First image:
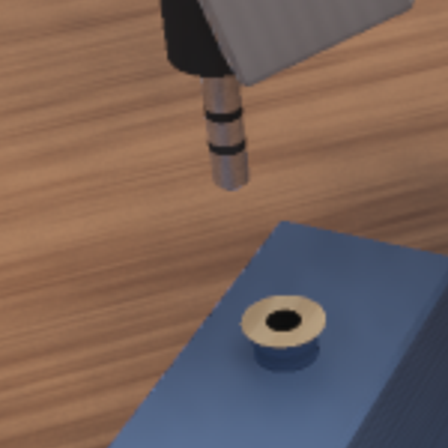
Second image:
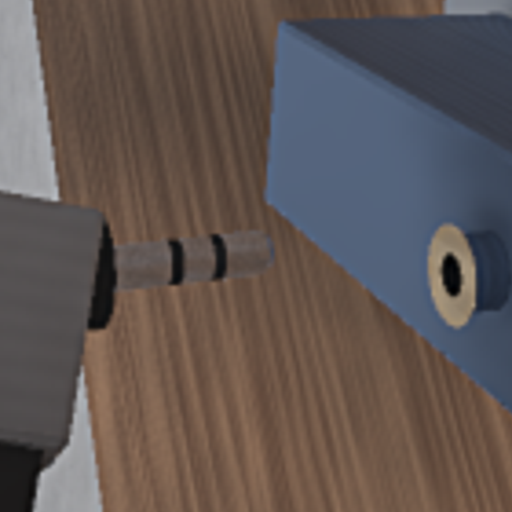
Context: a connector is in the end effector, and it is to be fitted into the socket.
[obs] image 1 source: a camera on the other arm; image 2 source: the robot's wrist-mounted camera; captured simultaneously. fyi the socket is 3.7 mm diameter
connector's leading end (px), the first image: (231, 183)
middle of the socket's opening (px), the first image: (283, 321)
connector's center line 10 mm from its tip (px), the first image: (221, 91)
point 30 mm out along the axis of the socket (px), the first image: (257, 57)
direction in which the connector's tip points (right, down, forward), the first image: [-0.01, 0.72, 0.69]
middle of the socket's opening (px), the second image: (452, 275)
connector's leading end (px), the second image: (267, 251)
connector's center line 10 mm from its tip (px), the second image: (149, 264)
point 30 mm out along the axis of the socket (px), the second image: (111, 317)
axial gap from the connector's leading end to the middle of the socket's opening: 17 mm
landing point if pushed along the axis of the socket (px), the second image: (446, 232)
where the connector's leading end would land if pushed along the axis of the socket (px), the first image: (247, 323)
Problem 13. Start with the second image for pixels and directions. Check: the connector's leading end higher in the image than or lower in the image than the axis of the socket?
higher
